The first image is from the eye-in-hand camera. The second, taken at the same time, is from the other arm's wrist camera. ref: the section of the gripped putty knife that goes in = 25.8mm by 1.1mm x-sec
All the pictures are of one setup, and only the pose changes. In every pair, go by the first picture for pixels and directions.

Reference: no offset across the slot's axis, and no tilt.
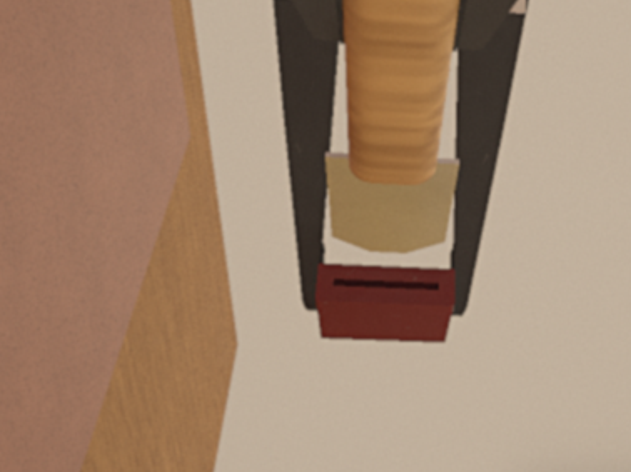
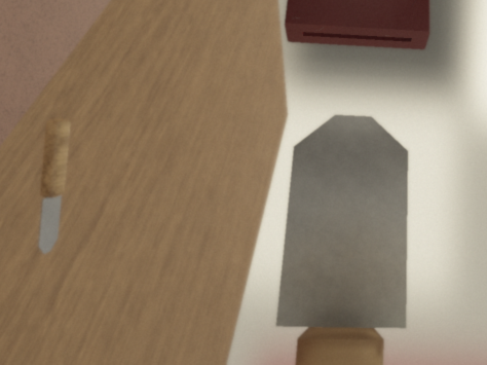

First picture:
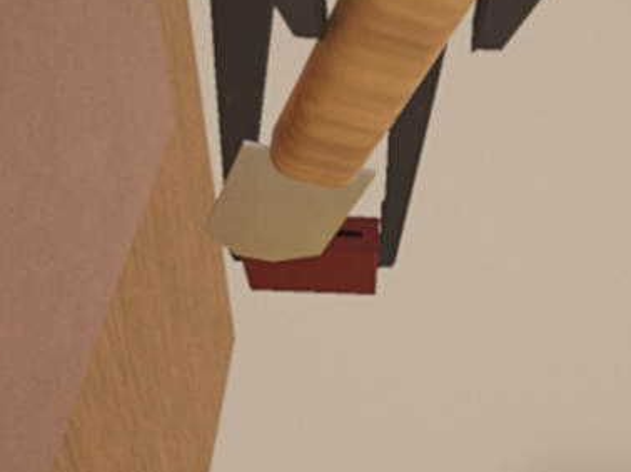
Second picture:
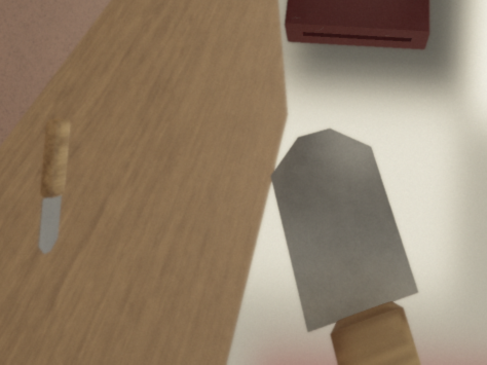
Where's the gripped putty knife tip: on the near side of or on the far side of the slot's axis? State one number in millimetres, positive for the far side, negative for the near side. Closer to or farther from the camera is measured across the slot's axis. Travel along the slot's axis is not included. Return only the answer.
-13.0
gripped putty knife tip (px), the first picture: [254, 256]
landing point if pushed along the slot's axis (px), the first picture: [263, 289]

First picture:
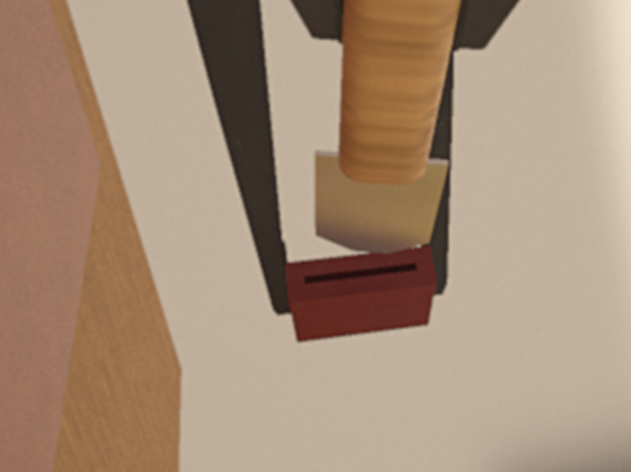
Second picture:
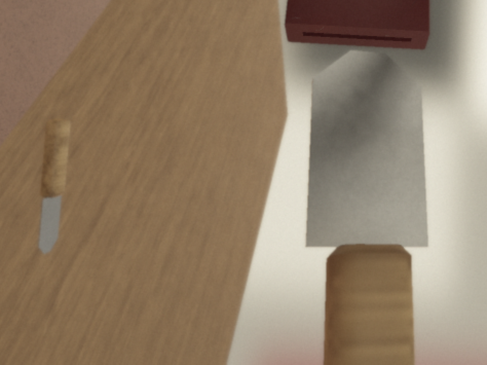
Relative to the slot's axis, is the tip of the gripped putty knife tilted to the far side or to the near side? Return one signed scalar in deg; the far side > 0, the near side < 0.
-0.1
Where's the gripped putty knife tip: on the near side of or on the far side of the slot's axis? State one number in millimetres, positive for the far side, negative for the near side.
3.3
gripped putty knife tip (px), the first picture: [370, 251]
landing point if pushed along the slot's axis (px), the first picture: [370, 260]

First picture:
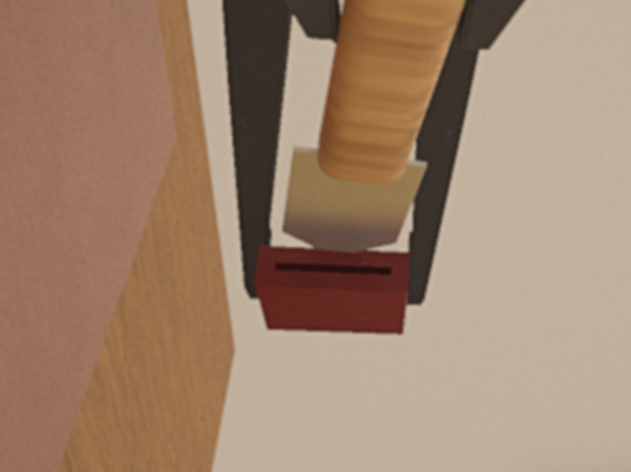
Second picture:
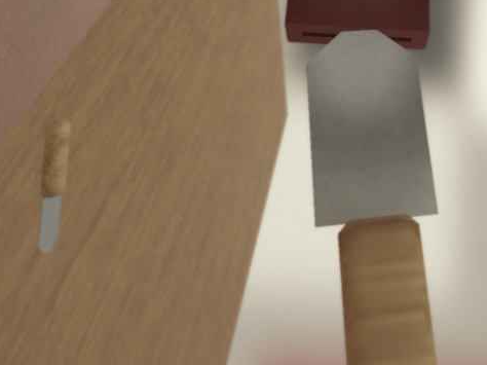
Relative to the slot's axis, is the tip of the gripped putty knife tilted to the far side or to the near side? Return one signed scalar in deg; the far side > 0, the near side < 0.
1.1
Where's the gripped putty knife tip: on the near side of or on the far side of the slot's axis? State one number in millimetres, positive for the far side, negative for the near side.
4.4
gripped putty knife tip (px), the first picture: [335, 249]
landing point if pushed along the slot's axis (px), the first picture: [336, 251]

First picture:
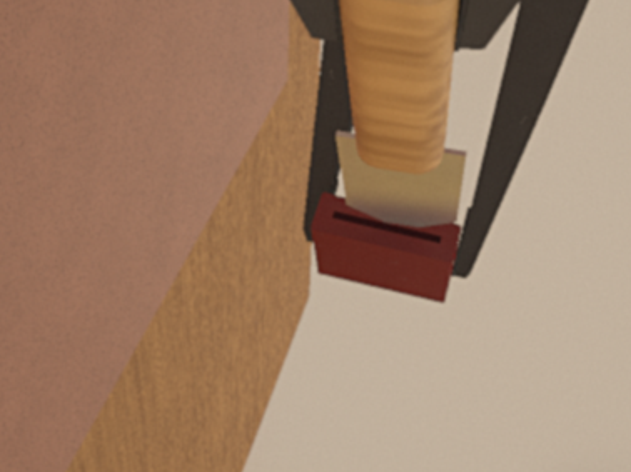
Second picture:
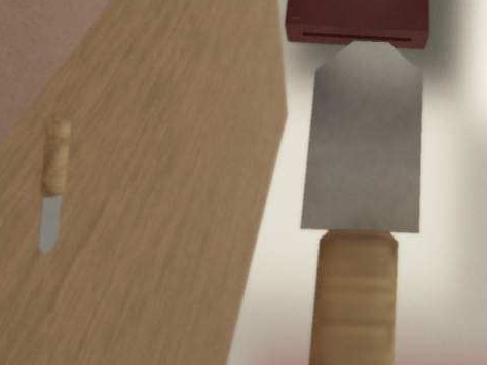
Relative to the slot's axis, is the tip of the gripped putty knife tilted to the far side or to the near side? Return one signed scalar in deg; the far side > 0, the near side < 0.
3.6
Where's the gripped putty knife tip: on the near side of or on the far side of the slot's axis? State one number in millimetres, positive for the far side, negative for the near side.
0.4
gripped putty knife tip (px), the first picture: [402, 223]
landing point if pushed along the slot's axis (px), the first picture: [402, 226]
